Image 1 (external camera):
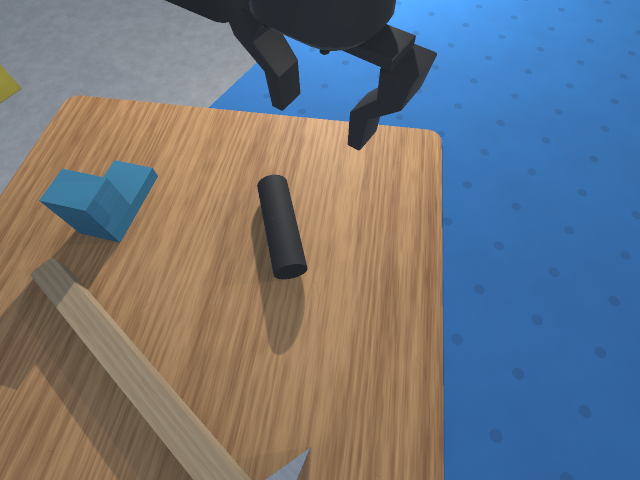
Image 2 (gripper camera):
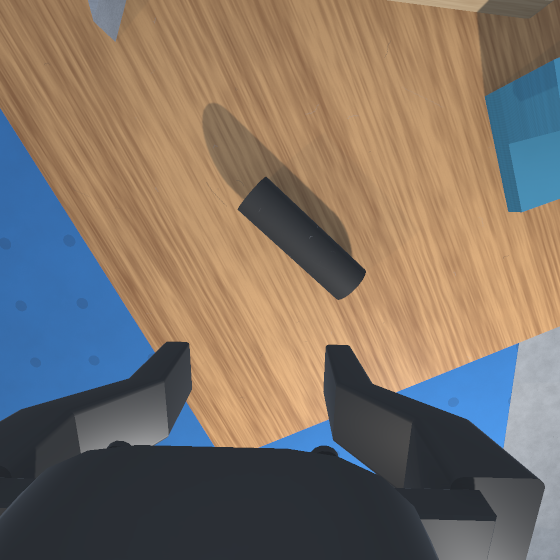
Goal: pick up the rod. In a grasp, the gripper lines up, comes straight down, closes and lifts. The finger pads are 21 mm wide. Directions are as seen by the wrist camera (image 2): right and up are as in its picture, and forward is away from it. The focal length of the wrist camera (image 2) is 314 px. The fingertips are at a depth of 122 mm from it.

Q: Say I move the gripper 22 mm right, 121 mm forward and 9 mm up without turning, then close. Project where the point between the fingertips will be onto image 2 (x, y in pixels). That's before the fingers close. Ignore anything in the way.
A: (297, 312)

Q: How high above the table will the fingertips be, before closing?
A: 6 mm

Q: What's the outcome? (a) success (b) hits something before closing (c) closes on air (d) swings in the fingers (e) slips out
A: c
